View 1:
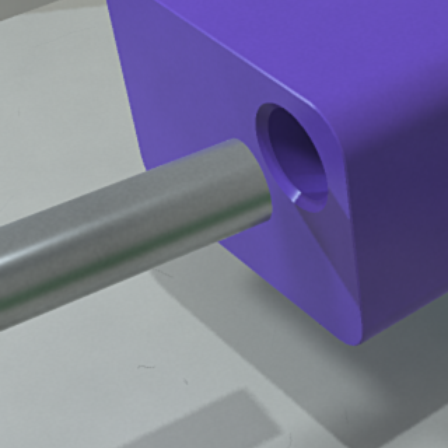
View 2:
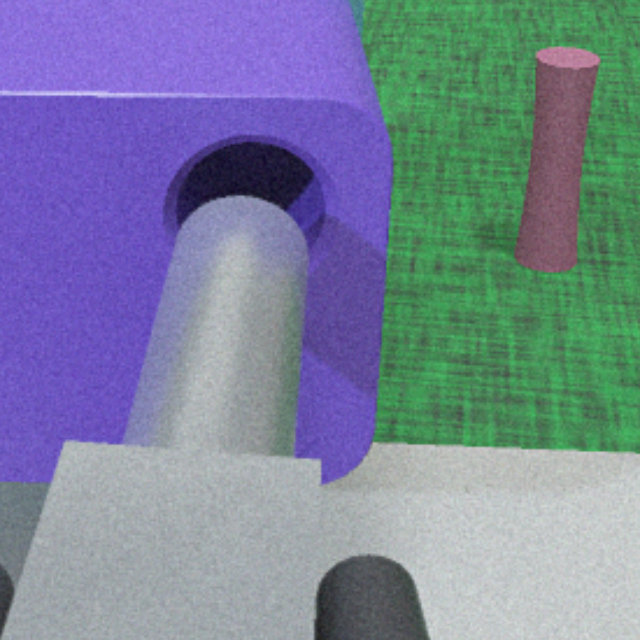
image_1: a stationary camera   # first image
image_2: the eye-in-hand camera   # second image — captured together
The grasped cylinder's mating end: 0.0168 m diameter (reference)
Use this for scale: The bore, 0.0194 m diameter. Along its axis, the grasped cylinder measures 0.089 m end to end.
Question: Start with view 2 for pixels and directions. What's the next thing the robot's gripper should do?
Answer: Tilt the grasped cylinder's back end 6 degrees right, pivoting on its tip. Shift the grasped cylinder 2 mm right and 1 mm toward the camera. Then guide it straight in.
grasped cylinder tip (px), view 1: (249, 180)
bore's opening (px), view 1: (291, 158)
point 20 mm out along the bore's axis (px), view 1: (202, 202)
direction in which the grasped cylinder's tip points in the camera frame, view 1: [0.78, -0.40, 0.48]
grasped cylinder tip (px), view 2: (241, 257)
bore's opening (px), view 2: (251, 216)
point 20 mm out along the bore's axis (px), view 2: (256, 290)
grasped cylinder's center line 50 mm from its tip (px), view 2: (201, 489)
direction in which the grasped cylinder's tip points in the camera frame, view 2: [0.12, -0.37, 0.92]
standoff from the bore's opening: 9 mm
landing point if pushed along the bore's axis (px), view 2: (239, 226)
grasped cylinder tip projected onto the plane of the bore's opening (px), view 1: (287, 161)
